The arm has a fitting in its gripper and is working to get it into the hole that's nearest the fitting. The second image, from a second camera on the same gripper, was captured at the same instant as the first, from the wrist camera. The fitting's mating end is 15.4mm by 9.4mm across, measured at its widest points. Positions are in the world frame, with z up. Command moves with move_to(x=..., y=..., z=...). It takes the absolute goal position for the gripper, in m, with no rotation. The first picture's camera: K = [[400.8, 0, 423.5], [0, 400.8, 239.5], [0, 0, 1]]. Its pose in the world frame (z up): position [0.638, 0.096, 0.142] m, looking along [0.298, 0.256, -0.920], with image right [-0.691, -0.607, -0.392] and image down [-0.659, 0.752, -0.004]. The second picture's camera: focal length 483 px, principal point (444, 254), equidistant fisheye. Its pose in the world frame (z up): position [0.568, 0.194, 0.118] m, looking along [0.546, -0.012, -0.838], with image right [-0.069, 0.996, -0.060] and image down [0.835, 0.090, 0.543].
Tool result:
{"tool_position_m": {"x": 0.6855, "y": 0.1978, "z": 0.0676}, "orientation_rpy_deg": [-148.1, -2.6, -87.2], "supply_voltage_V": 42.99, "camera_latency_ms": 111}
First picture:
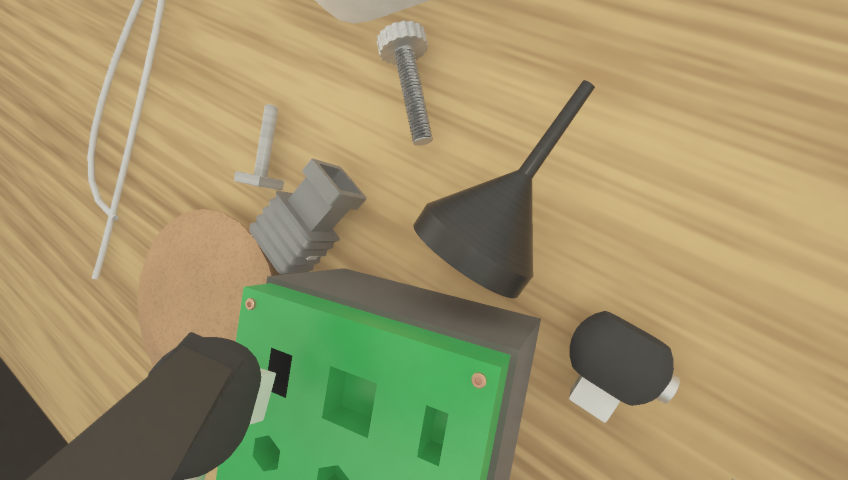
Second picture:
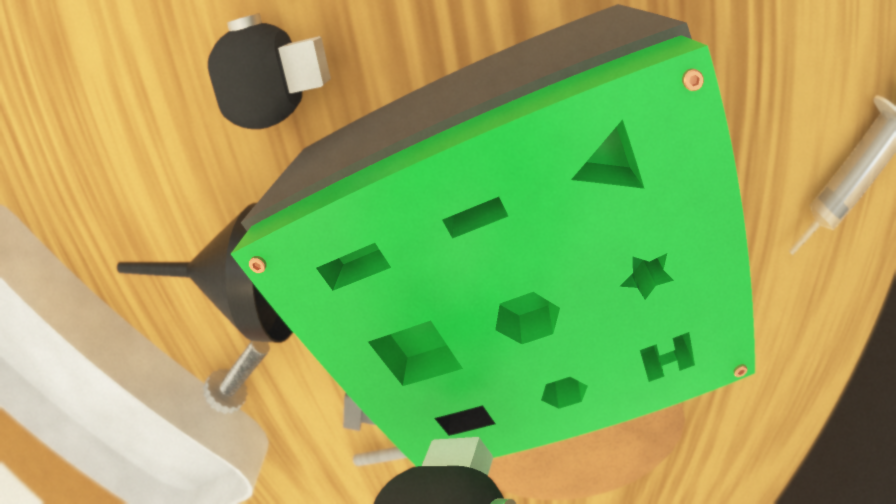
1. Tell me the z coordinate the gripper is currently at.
0.0676

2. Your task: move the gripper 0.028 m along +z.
move_to(x=0.6855, y=0.1978, z=0.0956)

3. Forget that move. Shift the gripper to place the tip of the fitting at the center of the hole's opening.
move_to(x=0.6897, y=0.1984, z=0.0548)
